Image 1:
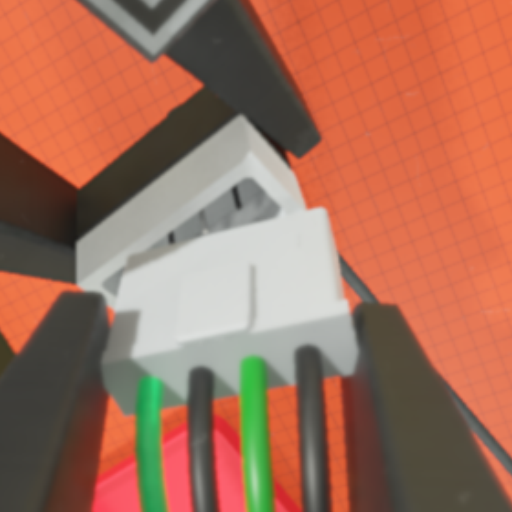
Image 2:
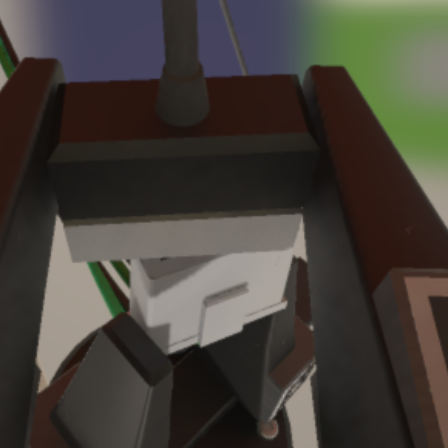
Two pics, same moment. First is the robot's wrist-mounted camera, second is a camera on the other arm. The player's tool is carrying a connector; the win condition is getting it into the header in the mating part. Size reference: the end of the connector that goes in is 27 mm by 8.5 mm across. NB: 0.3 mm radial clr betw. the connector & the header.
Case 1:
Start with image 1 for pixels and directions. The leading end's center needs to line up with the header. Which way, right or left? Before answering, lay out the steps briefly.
Leading end at [231, 256], header at [190, 250]
Gap along the axis ≈ 5.8 mm
Pushed straight in, it lands at [225, 228]
Its miss has a component of 38.3 px right
Scale that way ≈ 7.16 px/mm
Offset = 38.3 / 7.16 = 5.3 mm
=> left
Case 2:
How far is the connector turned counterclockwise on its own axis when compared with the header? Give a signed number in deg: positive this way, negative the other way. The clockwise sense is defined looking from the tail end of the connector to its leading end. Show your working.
Across its leading end, its midline runs from [137, 279] to [332, 232]
Matched to the header, that would run from [156, 303] to [317, 203]
So it's rolled about 21° clockwise
=> -21
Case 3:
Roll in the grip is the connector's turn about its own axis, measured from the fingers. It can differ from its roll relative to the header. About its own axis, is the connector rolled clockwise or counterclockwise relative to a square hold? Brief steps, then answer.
Across its leading end, its midline runs from [137, 279] to [332, 232]
Square in the fingers, that would run from [129, 252] to [333, 260]
So it's rolled about 19° counterclockwise
=> counterclockwise
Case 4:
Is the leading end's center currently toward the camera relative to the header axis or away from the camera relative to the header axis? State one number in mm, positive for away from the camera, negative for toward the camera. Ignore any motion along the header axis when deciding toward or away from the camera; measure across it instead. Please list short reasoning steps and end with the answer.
Image 1: leading end at [231, 256], header at [190, 250]
Image 2: leading end at [217, 233], header at [180, 217]
Let g be the gap along the axis, d the offset away from image 1's camera, and s the offset to the right in image 1
s ≈ 5.3 mm
In image 1 it looks 1.6 mm out along the axis: 0.67 g + 0.74 d - 0.03 s = 1.6
In image 2 it looks 2.5 mm out along the axis: 0.55 g - 0.68 d - 0.48 s = 2.5
Solving: g = 5.7 mm, d = -2.8 mm
=> -2.8
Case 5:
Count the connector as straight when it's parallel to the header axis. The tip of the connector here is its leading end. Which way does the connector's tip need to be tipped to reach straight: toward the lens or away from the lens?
Toward the lens, by 8°.
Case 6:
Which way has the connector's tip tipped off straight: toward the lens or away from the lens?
Away from the lens, by 8°.
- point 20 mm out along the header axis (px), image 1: [208, 360]
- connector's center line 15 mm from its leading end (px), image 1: [228, 333]
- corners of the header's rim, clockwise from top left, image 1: [97, 284], [249, 173], [288, 214], [141, 314]
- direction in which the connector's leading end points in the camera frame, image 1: [0.02, -0.69, 0.72]
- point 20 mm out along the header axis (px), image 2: [179, 280]
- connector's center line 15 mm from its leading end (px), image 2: [209, 293]
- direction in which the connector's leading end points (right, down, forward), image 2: [0.07, -0.83, -0.56]
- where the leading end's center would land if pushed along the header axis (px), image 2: [219, 213]
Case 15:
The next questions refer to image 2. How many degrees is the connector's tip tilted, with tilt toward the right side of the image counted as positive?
2°
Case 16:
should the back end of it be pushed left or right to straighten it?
right
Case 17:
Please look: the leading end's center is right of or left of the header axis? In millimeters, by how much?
5.9 mm right
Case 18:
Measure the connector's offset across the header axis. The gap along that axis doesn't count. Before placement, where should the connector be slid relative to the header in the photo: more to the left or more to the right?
It should be slid more to the left.
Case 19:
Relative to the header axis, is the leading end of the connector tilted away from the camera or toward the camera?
away
